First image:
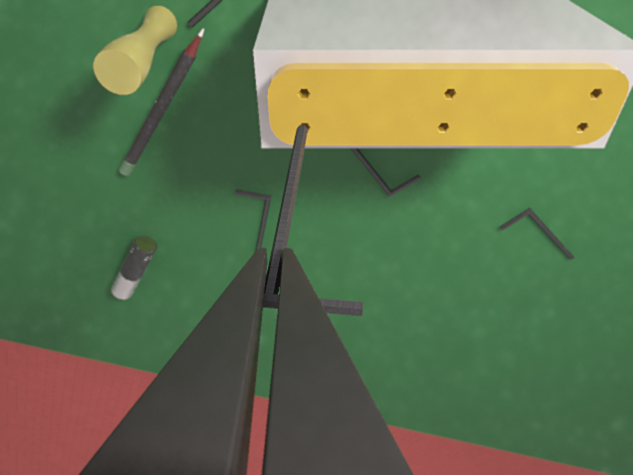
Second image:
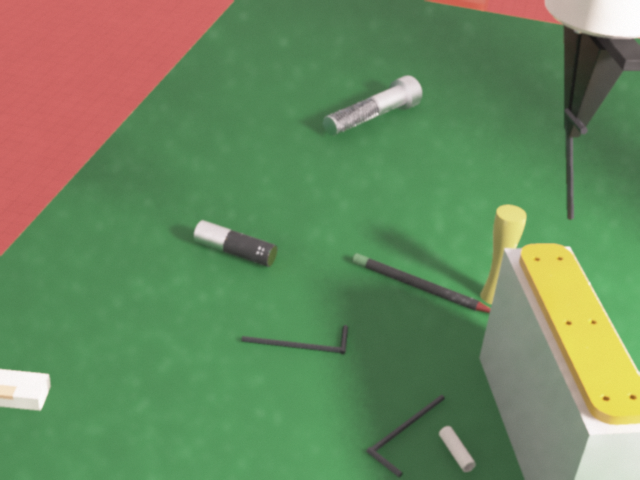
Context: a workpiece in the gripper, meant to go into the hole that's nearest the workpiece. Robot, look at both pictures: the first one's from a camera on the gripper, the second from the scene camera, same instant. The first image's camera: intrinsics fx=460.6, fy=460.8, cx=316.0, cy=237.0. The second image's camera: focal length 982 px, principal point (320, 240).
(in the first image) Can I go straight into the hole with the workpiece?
No. Swing the workpiece's rear end 5° right and 12° toward the camera, pivoting on its leading end. Then push it straight in.
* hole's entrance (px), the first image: (303, 94)
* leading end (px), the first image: (302, 129)
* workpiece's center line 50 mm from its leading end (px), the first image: (281, 237)
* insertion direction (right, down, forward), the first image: [0.00, -0.65, 0.76]
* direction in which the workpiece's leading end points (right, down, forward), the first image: [0.11, -0.79, 0.61]
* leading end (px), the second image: (570, 218)
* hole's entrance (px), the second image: (559, 258)
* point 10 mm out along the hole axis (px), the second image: (562, 245)
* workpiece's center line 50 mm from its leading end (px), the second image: (569, 146)
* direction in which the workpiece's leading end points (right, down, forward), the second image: [0.15, 0.84, 0.53]
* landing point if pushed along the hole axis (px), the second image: (559, 258)
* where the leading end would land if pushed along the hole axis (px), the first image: (304, 93)
